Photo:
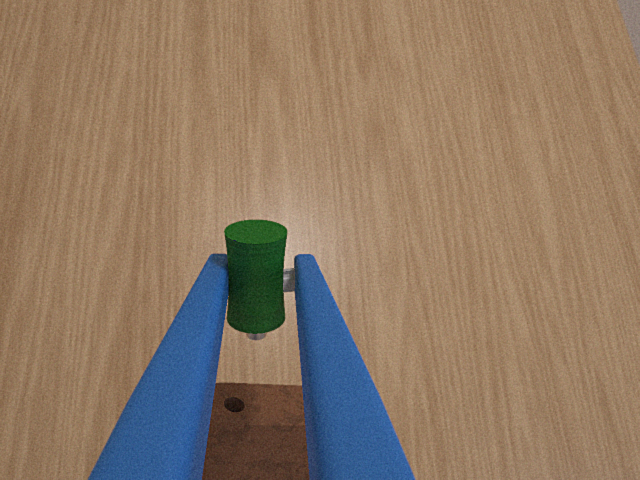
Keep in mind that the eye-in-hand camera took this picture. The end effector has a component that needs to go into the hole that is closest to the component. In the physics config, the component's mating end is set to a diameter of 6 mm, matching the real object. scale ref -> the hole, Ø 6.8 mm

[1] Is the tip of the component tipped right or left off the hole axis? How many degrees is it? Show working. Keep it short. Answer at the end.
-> Tip at [256, 334]
30 mm back along its center line: [256, 239]
If it were straight, that would be at [283, 242]
The difference has a component of 27.4 px left
At about 3.76 px/mm, that's 27.4 / 3.76 = 7.3 mm
Its tail end leans asin(7.3 / 30) = 14° that way, so its tip points right
=> 14° right

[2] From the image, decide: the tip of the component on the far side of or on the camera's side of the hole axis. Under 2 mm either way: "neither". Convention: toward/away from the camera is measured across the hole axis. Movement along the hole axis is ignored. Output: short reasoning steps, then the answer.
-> Tip at [256, 334], hole at [234, 404]
Gap along the axis ≈ 30.1 mm
Pushed straight in, it lands at [232, 414]
Its miss has a component of 9.8 px towards the camera
Scale that way ≈ 2.22 px/mm
Offset = 9.8 / 2.22 = 4.4 mm
=> camera's side
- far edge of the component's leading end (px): [257, 328]
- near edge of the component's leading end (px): [254, 340]
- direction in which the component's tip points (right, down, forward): [-0.05, 0.92, 0.40]
